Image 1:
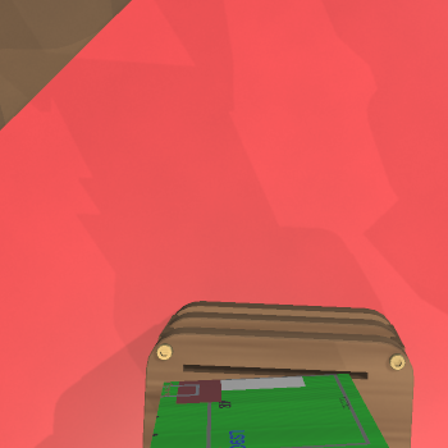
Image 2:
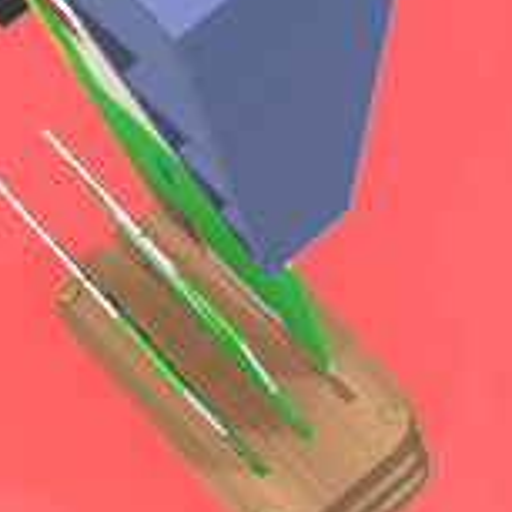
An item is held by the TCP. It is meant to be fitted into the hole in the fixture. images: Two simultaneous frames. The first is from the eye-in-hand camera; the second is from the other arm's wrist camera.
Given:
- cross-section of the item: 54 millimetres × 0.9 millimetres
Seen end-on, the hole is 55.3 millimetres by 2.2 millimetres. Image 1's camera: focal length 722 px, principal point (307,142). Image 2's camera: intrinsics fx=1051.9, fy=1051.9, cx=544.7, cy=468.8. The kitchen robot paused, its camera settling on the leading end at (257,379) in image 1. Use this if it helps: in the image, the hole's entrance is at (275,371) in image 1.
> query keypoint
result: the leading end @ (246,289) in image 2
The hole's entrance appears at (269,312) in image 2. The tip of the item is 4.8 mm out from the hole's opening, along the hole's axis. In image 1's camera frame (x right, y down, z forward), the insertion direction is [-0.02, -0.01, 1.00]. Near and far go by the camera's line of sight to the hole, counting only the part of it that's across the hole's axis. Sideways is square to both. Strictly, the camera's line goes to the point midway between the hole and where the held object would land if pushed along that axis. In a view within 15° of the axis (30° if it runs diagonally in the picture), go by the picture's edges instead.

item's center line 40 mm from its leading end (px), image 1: (267,436)
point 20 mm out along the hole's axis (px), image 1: (274,396)
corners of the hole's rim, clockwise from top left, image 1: (184,364), (367,372), (366,379), (183,371)
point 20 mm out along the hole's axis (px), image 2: (245,272)
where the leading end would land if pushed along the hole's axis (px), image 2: (252,298)
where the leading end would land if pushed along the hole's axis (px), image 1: (258,373)
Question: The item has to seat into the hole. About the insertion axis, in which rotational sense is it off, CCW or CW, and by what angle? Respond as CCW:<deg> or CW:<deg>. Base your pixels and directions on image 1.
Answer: CCW:3
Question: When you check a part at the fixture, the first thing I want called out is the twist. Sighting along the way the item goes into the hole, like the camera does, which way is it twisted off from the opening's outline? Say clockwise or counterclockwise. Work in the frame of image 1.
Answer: counterclockwise
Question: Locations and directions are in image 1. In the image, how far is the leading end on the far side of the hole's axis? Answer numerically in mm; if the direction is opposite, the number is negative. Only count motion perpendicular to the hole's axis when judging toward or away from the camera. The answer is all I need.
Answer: 1
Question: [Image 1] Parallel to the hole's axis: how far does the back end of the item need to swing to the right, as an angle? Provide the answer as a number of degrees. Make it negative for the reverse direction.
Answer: -6
